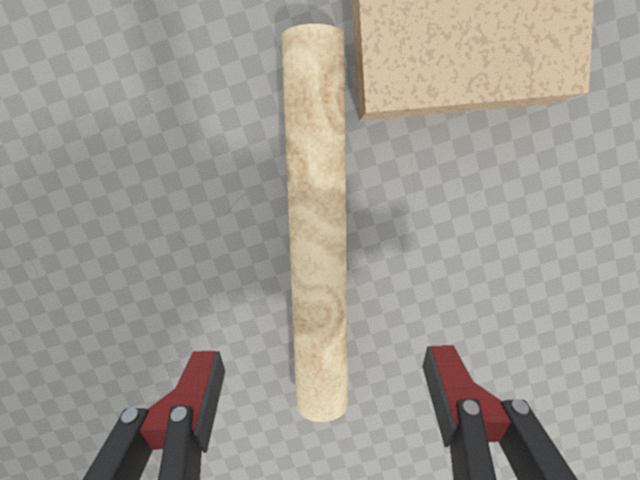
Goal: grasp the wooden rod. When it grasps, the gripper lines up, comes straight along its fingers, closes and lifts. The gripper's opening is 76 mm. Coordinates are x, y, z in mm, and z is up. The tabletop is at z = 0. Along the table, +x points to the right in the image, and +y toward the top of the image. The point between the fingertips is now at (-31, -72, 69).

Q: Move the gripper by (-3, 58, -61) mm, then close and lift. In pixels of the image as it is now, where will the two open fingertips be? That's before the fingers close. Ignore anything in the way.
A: (242, 196) and (390, 192)

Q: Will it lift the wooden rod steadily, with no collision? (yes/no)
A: yes
